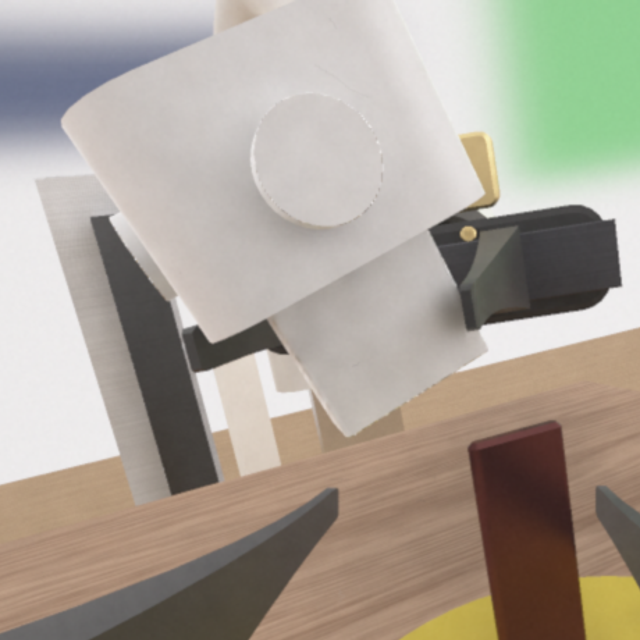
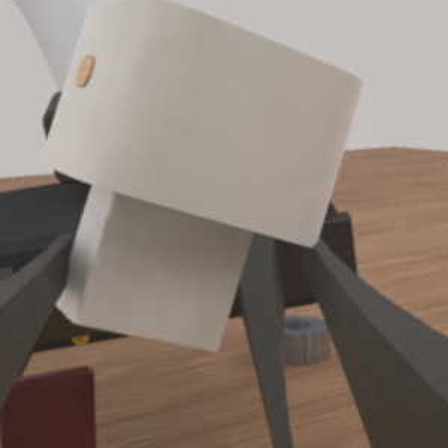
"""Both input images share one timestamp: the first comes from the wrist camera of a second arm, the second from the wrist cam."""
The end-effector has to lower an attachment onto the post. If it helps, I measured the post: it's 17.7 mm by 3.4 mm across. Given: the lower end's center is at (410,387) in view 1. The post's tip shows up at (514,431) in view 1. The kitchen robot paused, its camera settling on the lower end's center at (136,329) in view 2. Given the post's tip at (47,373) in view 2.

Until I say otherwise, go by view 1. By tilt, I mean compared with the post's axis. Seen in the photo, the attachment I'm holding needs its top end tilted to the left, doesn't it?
No

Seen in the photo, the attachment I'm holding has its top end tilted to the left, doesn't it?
Yes

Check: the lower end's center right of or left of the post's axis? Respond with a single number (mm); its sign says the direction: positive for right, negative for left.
-16.4

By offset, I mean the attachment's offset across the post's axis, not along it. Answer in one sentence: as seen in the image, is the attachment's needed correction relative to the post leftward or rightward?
Its needed correction is rightward.

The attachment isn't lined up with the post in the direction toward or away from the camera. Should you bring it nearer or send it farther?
Nearer

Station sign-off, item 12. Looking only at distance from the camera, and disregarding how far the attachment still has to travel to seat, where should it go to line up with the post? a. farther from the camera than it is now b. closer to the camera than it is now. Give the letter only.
b

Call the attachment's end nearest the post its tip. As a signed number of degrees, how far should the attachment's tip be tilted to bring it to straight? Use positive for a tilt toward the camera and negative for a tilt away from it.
+6°

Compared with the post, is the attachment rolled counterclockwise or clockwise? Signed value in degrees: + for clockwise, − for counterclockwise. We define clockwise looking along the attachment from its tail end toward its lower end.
1

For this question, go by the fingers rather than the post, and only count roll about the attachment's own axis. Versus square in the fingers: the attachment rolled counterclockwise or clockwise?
Counterclockwise
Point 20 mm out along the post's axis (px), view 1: (498,313)
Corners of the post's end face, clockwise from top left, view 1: (470,441), (552,419), (557,421), (474,443)
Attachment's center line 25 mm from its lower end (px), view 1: (334,254)
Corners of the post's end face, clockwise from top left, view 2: (2,380), (87,365), (89,367), (4,383)
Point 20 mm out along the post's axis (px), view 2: (43,266)
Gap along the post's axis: 9.1 mm
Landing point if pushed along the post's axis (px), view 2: (137,378)
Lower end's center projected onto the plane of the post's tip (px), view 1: (419,437)

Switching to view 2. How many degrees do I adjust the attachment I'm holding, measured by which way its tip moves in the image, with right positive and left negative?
19°

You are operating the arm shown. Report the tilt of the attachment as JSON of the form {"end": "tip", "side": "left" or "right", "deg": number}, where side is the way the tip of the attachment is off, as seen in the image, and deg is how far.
{"end": "tip", "side": "left", "deg": 19}

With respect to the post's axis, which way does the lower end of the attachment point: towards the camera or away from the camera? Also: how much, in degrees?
5° towards

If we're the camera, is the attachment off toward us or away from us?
toward us

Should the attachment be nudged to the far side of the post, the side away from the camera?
Yes
